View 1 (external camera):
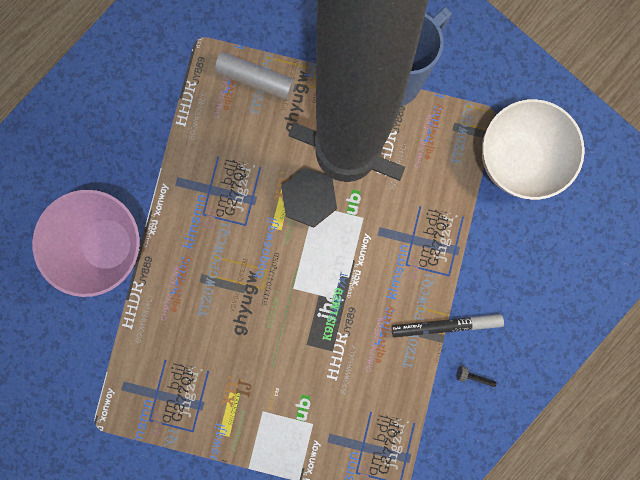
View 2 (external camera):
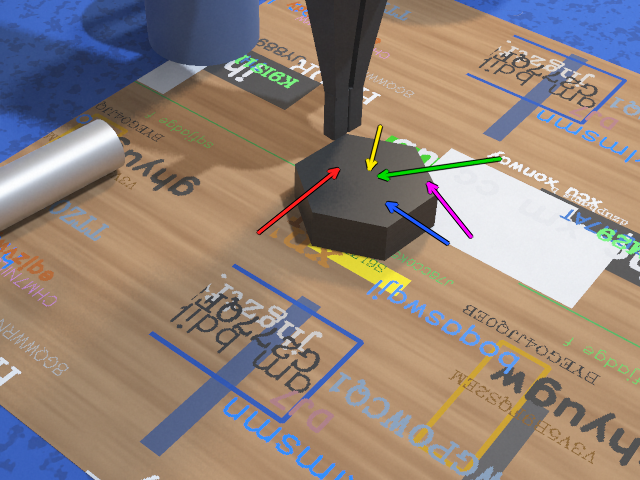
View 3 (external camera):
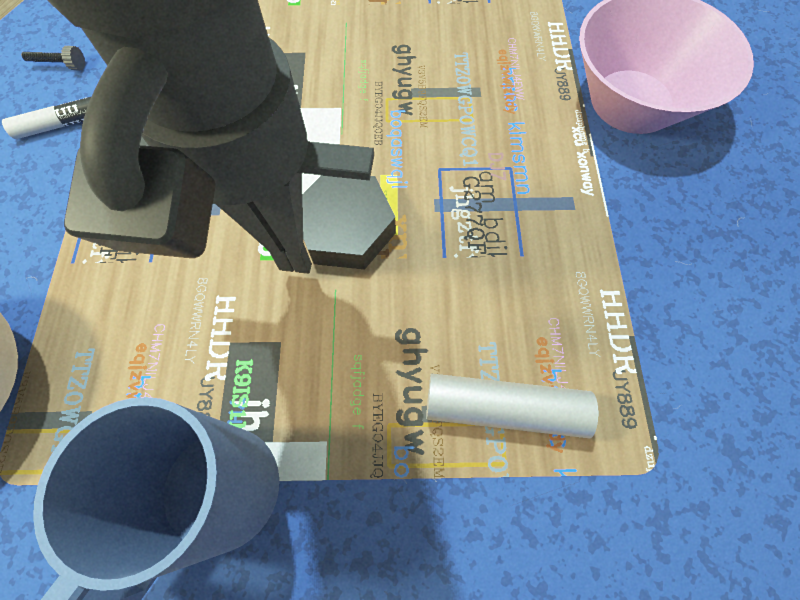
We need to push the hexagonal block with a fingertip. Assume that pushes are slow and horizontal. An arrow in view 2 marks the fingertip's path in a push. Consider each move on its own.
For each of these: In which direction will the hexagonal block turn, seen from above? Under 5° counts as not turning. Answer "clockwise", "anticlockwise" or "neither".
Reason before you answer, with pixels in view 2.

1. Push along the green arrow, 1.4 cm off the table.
Center of mass: (364, 195)
Path: (500, 158) to (379, 176)
Looking along the push, its line passes 1.0 cm right of the center of mass.
Pushing on the right turns it counterclockwise.
Answer: anticlockwise

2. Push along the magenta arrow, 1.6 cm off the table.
Center of mass: (364, 195)
Path: (470, 236) to (428, 183)
Looking along the push, its line passes 3.2 cm right of the center of mass.
Pushing on the right turns it counterclockwise.
Answer: anticlockwise
